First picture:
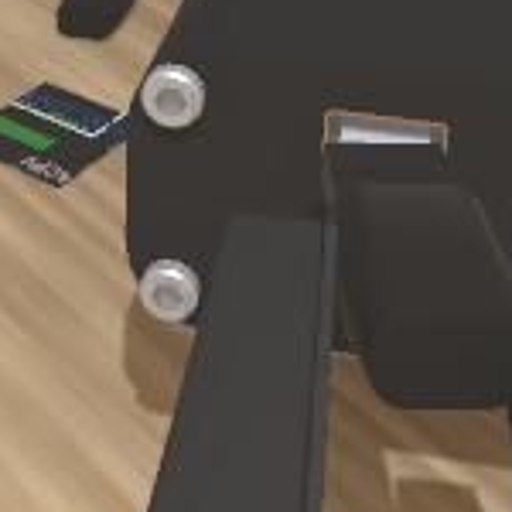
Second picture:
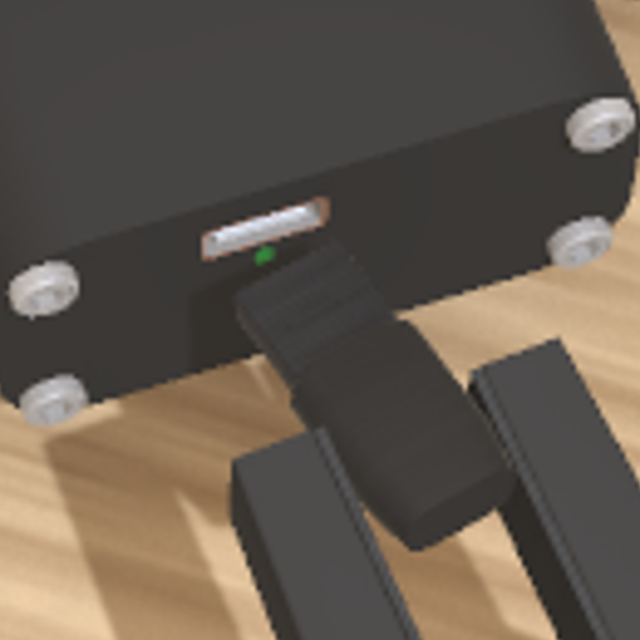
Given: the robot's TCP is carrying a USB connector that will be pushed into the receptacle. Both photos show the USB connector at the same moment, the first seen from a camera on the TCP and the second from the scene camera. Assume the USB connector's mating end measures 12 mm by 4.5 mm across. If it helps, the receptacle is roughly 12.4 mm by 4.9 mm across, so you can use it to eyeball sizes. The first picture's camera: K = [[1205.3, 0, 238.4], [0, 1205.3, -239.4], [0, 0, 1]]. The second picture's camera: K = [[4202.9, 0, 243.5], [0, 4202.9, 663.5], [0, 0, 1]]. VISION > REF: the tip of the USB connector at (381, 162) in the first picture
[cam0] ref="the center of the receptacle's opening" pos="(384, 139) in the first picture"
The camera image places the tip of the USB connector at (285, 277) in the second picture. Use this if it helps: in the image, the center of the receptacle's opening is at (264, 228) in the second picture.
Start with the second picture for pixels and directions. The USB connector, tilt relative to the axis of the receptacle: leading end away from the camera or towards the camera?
away
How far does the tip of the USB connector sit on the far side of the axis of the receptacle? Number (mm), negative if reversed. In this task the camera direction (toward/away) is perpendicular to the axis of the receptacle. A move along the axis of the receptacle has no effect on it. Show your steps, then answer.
The second picture: leading end at (285, 277), receptacle at (264, 228)
The first picture: leading end at (381, 162), receptacle at (384, 139)
Let g be the gap along the axis, d the offset away from the second picture's camera, and s the offset to the right in the second picture
s ≈ 0.3 mm
In the second picture it looks 5.2 mm out along the axis: 0.89 g + 0.45 d = 5.2
In the first picture it looks 2.2 mm out along the axis: 0.52 g + 0.83 d - 0.19 s = 2.2
Solving: g = 6.5 mm, d = -1.4 mm
Answer: -1.4
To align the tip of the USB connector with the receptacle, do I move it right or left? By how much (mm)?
left, 0.3 mm
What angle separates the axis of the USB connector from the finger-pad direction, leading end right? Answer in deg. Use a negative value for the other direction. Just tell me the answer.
-9
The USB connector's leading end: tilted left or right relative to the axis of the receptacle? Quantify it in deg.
left, 14 degrees
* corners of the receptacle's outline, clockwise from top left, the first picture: (328, 112), (445, 126), (441, 167), (326, 152)
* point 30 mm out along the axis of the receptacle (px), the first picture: (361, 335)
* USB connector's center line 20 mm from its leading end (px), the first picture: (420, 275)
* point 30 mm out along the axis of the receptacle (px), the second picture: (364, 488)
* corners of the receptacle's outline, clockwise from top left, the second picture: (204, 234), (323, 199), (322, 223), (205, 258)
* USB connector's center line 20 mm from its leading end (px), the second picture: (395, 423)
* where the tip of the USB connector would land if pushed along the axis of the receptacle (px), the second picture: (264, 221)
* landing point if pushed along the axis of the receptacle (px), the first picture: (385, 128)
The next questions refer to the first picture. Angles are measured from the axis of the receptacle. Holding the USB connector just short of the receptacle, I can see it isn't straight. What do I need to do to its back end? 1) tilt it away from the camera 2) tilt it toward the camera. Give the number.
1
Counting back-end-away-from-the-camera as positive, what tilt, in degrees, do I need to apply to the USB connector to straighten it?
7 degrees
